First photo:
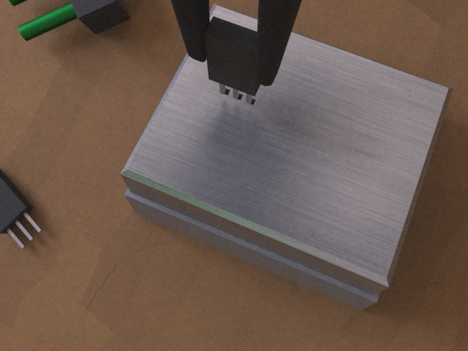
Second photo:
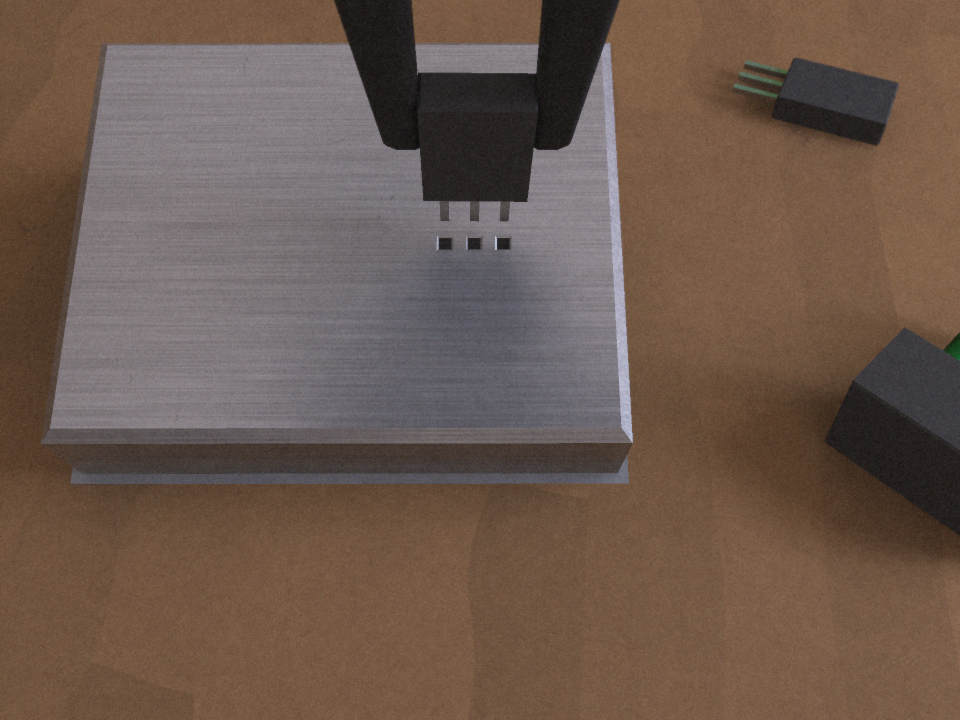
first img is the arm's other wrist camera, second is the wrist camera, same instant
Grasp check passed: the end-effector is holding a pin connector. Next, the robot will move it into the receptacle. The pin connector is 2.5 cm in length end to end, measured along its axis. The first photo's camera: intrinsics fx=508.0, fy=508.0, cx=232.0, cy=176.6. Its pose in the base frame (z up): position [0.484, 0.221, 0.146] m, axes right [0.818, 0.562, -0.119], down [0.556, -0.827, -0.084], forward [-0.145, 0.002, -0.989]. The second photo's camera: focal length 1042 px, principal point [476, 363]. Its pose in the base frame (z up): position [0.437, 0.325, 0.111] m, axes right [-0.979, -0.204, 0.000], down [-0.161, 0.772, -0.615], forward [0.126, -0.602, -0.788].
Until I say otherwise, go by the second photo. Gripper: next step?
Move the pin connector 2.0 mm toward the camera. Then guide it straight in.
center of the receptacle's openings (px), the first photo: [239, 95]
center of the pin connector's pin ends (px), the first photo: [235, 97]
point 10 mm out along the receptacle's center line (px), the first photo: [239, 74]
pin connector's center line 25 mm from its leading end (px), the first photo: [234, 33]
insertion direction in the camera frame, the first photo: [0.00, 0.35, 0.94]
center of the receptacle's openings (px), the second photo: [474, 242]
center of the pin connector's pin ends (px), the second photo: [474, 217]
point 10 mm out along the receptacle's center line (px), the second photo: [473, 201]
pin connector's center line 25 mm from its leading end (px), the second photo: [477, 90]
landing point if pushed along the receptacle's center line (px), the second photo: [474, 228]
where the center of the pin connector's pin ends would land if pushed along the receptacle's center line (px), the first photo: [235, 102]
